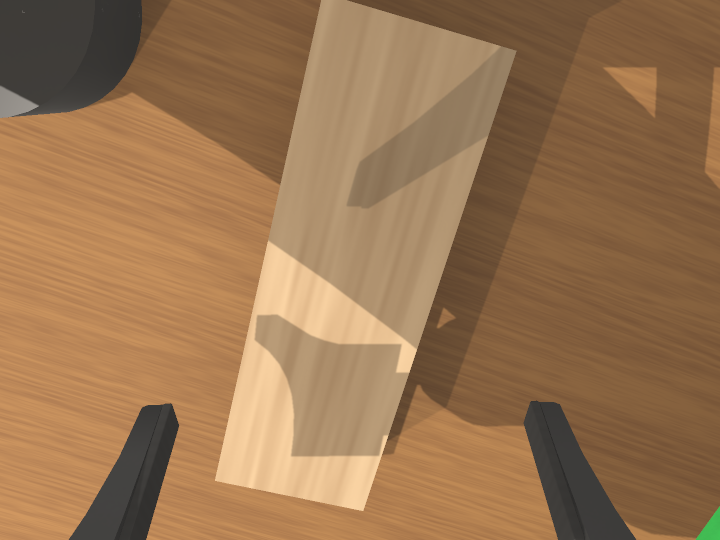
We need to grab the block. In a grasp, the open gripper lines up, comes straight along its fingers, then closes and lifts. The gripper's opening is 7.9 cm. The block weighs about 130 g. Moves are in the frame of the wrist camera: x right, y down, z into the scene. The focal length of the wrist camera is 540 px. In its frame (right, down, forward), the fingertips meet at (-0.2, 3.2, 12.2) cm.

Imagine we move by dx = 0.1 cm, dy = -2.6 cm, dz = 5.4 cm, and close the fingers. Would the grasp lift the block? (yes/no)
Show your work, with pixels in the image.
Open fingertips: (236, 289) and (479, 288)
Their height above the table: 1.0 cm
Way in: clear.
The fingers overlap it by 2.1 cm from their tips.
Width at the pads: 5.4 cm
Once gripped, the pads press on it about 15° from head-on.
Weight: about 130 g
Center of mass: (346, 277)
The pads can hold that.
Answer: yes

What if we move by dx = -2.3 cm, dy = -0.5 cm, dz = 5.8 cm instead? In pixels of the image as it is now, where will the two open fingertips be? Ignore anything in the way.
(167, 352) and (404, 350)

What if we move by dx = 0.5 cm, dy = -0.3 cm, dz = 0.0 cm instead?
(199, 402) and (549, 399)

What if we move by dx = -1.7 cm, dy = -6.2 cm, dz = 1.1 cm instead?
(124, 151) and (445, 151)

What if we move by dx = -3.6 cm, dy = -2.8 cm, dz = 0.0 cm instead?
(14, 290) and (365, 289)

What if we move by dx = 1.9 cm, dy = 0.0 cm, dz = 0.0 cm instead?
(260, 413) and (609, 411)

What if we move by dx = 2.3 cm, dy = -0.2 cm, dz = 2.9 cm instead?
(293, 377) and (574, 375)
